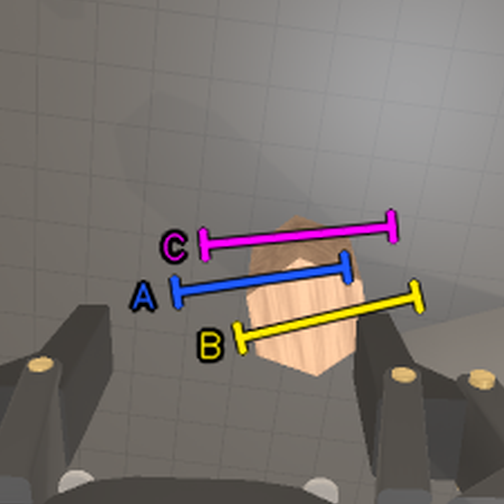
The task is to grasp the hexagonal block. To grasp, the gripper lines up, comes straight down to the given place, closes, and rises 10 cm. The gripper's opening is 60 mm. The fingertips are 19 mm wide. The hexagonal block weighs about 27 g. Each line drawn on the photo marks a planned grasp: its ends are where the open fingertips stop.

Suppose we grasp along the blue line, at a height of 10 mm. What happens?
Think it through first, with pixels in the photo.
Open fingertips: [176, 292] and [346, 267]
Way in: a finger hits the hexagonal block at [353, 278].
Answer: A finger hits the hexagonal block on the way in.
